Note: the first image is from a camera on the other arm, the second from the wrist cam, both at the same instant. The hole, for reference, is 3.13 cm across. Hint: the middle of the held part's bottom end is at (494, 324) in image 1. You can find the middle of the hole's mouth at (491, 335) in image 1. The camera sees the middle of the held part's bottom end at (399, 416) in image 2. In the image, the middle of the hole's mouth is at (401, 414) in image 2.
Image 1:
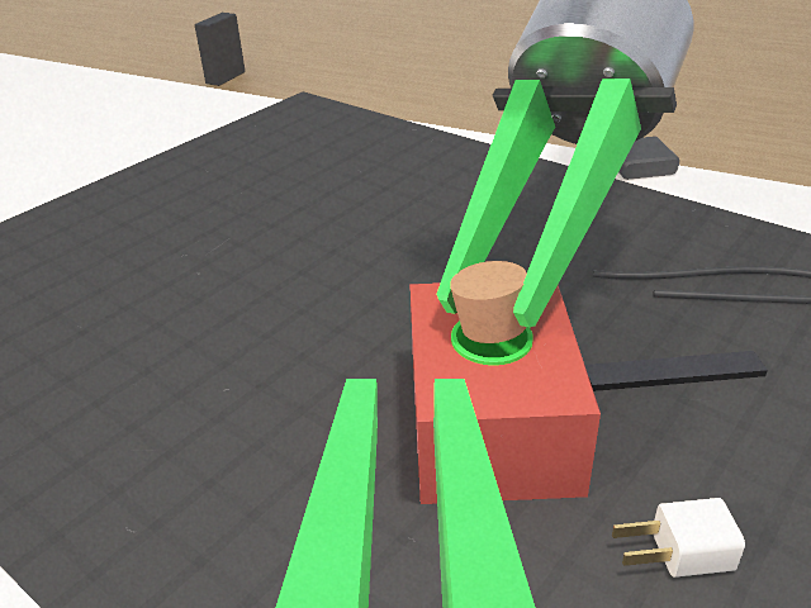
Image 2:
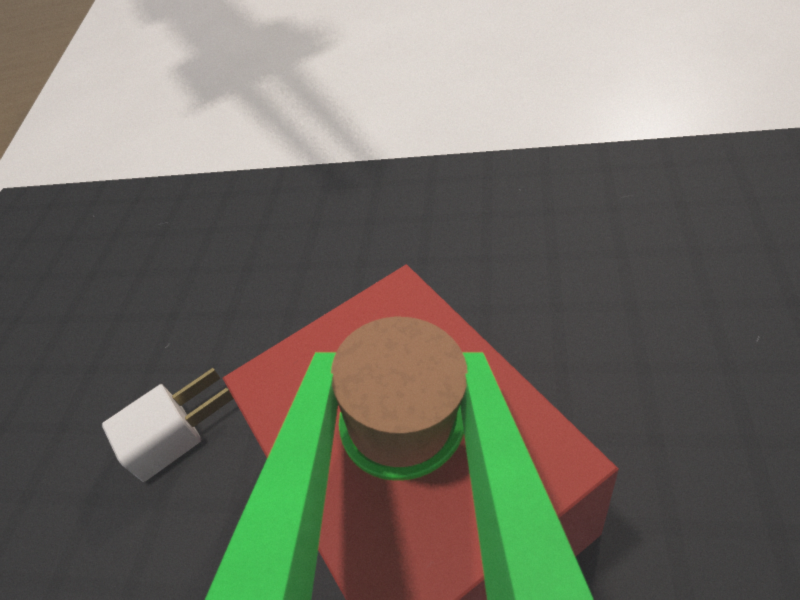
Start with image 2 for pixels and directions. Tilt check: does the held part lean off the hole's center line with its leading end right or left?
Left
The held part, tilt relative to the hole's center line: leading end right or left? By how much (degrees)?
9.2° left
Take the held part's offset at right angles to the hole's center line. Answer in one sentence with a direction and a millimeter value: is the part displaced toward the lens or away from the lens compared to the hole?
It is displaced 2.5 mm toward the lens.
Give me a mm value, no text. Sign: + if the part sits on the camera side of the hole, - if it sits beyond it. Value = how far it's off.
2.5
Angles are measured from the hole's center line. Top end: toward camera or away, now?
toward
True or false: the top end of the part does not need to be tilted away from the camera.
False
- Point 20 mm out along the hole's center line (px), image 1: (493, 297)
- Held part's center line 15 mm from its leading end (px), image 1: (490, 295)
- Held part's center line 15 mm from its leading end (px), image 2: (399, 387)
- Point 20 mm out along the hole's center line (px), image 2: (387, 376)
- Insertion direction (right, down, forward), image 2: [0.17, 0.64, 0.75]
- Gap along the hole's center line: 3.9 mm
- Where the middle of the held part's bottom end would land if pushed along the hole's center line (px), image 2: (401, 423)
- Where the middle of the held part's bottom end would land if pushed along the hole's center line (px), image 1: (494, 331)
